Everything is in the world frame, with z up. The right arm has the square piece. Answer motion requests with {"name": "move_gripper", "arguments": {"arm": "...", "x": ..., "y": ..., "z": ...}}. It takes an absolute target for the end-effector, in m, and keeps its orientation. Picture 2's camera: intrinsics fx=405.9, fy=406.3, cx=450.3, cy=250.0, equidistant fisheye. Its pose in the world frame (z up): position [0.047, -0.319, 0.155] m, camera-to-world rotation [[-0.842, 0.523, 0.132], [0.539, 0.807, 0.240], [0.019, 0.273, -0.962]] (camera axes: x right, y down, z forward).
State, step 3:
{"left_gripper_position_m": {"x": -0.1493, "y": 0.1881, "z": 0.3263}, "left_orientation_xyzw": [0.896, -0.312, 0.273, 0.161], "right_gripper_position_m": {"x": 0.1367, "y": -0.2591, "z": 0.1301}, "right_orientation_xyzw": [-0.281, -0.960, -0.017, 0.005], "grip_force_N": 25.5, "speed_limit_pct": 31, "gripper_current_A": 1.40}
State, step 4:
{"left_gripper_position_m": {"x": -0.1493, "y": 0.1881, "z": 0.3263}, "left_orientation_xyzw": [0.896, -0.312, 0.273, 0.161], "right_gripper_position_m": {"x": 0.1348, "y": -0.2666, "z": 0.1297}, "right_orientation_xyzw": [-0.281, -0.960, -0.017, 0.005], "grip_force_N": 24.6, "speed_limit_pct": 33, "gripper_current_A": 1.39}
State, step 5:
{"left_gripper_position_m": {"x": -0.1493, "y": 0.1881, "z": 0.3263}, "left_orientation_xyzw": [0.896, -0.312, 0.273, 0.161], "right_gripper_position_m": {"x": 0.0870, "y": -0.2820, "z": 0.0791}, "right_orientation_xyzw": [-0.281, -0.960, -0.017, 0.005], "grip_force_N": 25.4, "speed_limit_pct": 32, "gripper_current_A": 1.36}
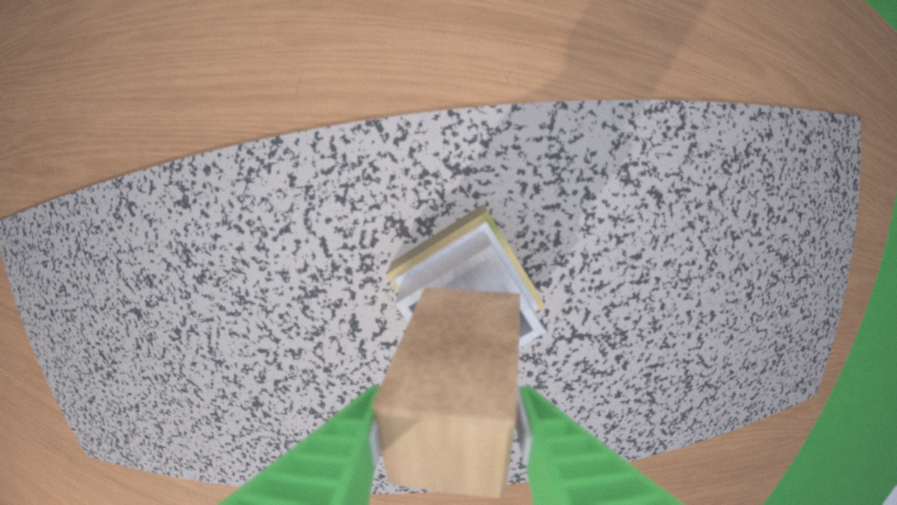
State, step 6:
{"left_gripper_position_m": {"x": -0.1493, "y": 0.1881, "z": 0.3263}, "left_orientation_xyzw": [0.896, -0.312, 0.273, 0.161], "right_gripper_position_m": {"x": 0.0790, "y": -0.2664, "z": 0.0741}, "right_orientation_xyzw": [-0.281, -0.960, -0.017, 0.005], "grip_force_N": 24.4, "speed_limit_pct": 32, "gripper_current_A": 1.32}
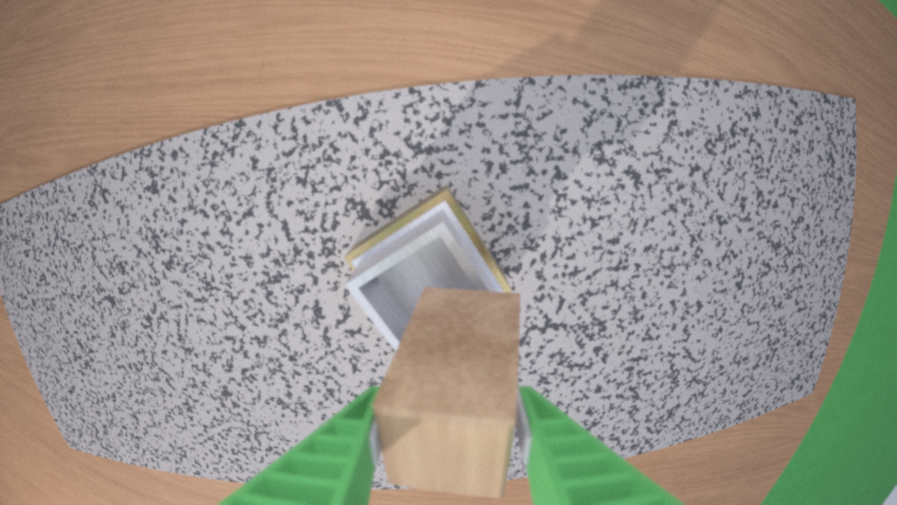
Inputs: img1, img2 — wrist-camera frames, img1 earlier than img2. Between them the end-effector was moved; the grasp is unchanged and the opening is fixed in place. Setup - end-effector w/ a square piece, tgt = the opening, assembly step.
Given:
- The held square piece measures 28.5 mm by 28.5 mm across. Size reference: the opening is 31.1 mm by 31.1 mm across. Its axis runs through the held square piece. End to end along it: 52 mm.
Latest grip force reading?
24.4 N
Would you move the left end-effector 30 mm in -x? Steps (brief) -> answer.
Now at {"x": -0.1493, "y": 0.1881, "z": 0.3263}
Move by {"x": -0.0300, "y": 0.0000, "z": 0.0000}
x: -0.1493 - 0.0300 = -0.1793
y: 0.1881 + 0.0000 = 0.1881
z: 0.3263 + 0.0000 = 0.3263
=> {"name": "move_gripper", "arguments": {"arm": "left", "x": -0.1793, "y": 0.1881, "z": 0.3263}}
